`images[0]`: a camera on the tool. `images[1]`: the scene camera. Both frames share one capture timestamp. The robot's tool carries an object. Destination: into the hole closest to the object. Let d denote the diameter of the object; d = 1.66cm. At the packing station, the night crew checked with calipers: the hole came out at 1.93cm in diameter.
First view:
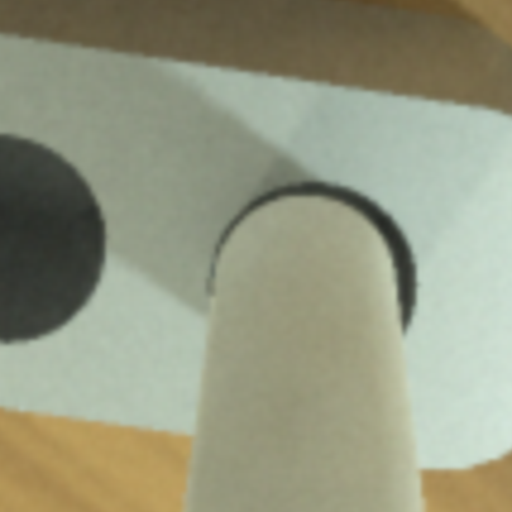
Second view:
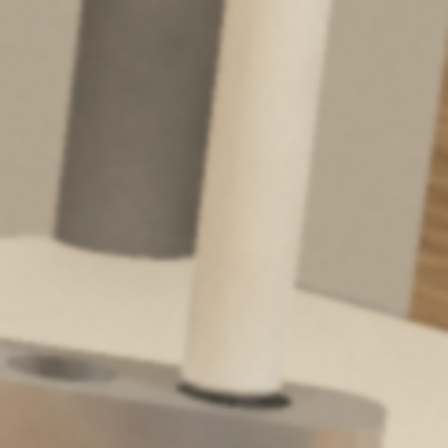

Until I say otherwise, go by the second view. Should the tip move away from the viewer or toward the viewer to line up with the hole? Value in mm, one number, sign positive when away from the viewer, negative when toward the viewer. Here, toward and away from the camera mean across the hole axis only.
-0.7
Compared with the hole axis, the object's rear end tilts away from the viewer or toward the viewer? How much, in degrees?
0.0°
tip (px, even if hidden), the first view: (304, 283)
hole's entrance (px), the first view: (313, 287)
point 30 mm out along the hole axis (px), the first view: (316, 381)
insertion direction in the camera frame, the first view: [0.00, -0.44, 0.90]
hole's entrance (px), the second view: (234, 395)
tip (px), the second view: (230, 385)
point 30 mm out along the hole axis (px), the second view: (258, 215)
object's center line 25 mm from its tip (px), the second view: (248, 235)
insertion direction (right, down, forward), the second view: [-0.13, 0.98, 0.14]
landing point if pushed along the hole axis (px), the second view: (229, 393)
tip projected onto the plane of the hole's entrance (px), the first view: (304, 279)
